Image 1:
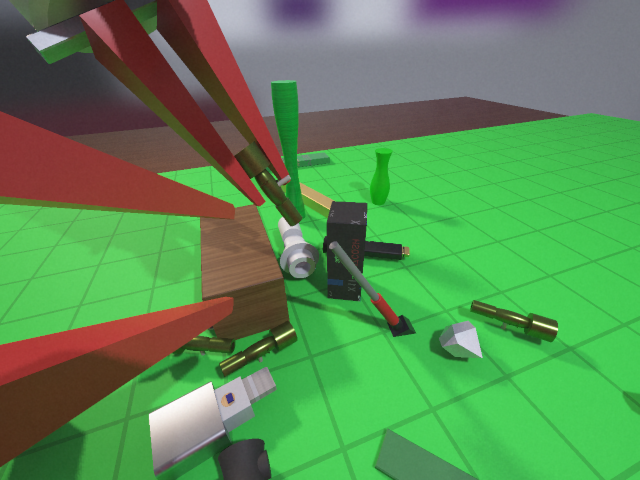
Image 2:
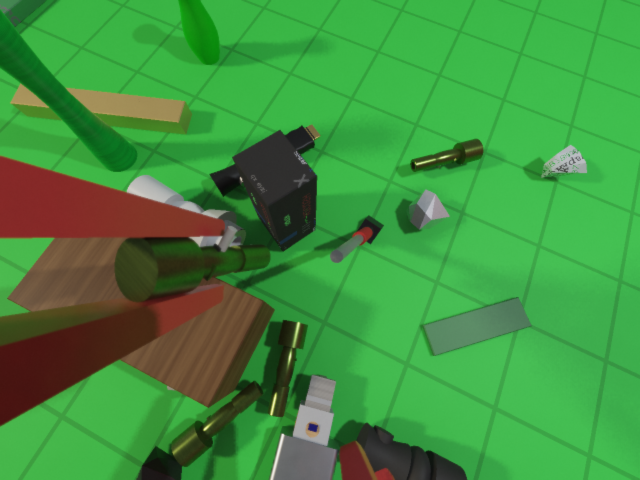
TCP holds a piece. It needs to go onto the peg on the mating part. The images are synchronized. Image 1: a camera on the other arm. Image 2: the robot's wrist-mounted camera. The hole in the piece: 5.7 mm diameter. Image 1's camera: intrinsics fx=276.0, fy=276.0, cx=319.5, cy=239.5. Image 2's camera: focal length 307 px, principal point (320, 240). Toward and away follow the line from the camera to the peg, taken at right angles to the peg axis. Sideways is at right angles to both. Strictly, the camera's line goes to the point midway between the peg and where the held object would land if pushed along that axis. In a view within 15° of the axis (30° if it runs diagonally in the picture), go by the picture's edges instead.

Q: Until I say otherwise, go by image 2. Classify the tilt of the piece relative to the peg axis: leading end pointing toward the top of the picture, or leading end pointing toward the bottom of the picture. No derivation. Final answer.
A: down
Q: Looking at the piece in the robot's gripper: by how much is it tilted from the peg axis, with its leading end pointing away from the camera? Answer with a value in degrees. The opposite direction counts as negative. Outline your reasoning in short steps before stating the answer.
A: Leading end at (260, 256)
50 mm back along its center line: (137, 269)
If it were straight, that would be at (161, 295)
The difference has a component of 12.5 px further from the camera
At about 3.3 px/mm, that's 12.5 / 3.3 = 3.8 mm
Its back end leans asin(3.8 / 50) = 4° that way, so its leading end points nearer to the camera
Final answer: -4
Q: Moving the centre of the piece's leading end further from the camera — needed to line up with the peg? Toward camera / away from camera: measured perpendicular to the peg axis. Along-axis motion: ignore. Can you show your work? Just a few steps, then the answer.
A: Image 2: leading end at (260, 256), peg at (336, 256)
Image 1: leading end at (296, 221), peg at (333, 245)
Let g be the gap along the axis, d the offset away from image 2's camera, and s the offset downward in image 2
s ≈ -14.0 mm
In image 2 it looks 23.0 mm out along the axis: 0.29 g + 0.94 d + 0.18 s = 23.0
In image 1 it looks 25.2 mm out along the axis: 0.8 g + 0.39 d - 0.45 s = 25.2
Solving: g = 12.2 mm, d = 23.4 mm
Final answer: no
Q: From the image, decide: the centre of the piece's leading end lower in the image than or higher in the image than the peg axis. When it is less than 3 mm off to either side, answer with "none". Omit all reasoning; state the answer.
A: higher
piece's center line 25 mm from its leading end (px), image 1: (271, 188)
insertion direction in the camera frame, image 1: [0.53, 0.64, 0.56]
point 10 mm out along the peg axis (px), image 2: (330, 261)
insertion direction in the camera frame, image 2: [0.28, -0.13, 0.95]
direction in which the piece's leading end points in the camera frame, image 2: [0.42, -0.01, 0.91]
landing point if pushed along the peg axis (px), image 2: (274, 251)
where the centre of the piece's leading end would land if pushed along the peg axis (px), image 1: (307, 234)
